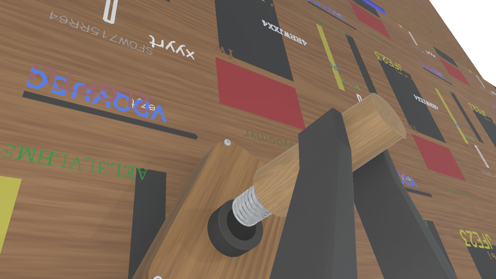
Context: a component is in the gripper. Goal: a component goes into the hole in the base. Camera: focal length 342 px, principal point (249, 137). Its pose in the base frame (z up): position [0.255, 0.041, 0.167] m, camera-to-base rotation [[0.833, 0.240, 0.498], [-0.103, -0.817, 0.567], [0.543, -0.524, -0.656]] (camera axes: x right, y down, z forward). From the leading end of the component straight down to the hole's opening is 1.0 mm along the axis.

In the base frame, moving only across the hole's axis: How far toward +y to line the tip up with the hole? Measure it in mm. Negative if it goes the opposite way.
-6
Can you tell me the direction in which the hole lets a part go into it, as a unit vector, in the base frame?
[0.00, 0.00, -1.00]
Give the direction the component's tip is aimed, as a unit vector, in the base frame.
[-0.11, -0.05, -0.99]
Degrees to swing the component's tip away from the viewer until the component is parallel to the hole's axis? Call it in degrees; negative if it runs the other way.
7
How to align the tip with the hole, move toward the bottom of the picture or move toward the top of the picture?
down
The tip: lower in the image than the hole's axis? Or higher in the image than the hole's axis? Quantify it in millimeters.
higher, 4 mm
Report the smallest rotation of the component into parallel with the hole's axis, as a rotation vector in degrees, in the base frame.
[3, -6, 0]
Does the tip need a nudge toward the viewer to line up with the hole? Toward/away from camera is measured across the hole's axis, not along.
yes
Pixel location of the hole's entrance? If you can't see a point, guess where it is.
(241, 223)
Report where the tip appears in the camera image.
(244, 211)
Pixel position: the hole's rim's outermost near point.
(230, 231)
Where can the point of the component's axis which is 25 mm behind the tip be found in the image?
(279, 188)
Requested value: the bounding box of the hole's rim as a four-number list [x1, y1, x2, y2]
[226, 207, 256, 240]
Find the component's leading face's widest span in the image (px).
30 px
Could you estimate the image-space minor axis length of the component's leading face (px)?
20 px
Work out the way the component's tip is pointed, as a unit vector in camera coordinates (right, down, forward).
[-0.62, 0.54, 0.57]
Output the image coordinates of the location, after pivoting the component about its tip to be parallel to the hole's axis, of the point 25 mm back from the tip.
(274, 189)
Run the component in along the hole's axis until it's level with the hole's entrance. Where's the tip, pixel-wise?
(243, 212)
